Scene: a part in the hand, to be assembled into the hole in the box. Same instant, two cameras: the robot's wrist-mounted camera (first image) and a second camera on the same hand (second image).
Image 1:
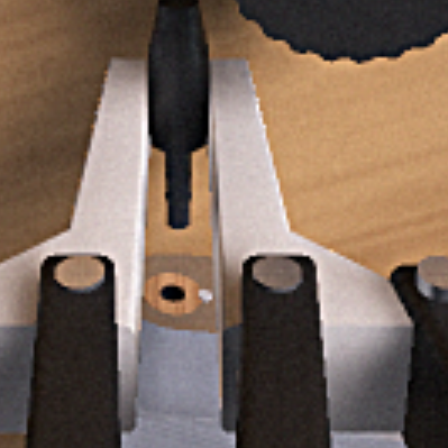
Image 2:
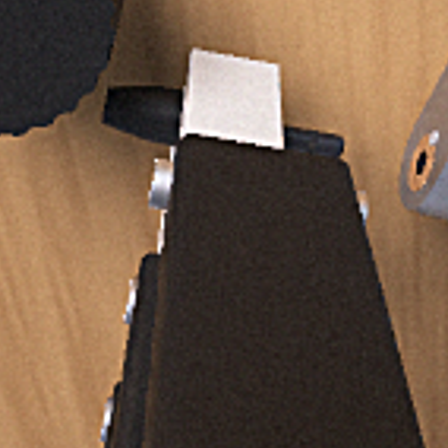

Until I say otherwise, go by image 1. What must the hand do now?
Swing the part's rear end 7 deg right, pivoting on its tip. Move the part 0.06 cm right and 0.09 cm away from the camera. Then push it straight in.
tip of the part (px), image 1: (178, 224)
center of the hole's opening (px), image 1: (172, 293)
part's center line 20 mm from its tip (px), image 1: (178, 99)
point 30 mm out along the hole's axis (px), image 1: (199, 114)
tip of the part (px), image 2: (342, 147)
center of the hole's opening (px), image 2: (421, 163)
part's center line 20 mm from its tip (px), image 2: (207, 123)
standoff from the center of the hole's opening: 1.26 cm
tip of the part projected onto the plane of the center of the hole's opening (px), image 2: (420, 170)
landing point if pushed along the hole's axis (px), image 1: (167, 297)
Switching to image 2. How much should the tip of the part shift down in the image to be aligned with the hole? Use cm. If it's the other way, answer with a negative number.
-0.10
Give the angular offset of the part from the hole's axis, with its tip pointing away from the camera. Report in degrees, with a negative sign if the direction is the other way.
-4
